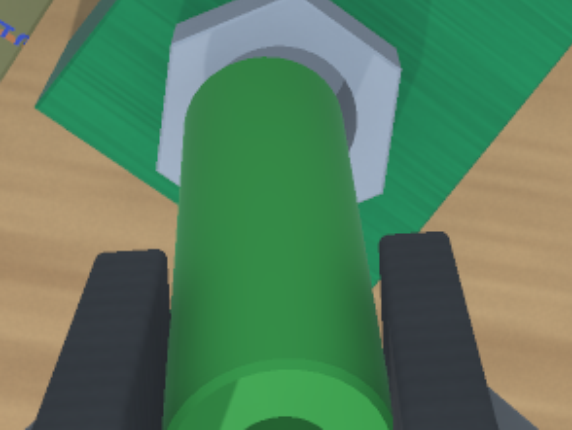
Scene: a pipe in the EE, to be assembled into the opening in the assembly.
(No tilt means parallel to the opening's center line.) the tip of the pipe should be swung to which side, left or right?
right
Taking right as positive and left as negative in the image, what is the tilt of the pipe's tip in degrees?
-3°
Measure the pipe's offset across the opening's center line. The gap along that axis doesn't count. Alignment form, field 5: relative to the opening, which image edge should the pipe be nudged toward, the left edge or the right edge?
Right edge
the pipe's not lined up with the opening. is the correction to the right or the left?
to the right
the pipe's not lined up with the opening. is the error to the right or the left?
to the left
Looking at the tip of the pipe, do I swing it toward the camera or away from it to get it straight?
Away
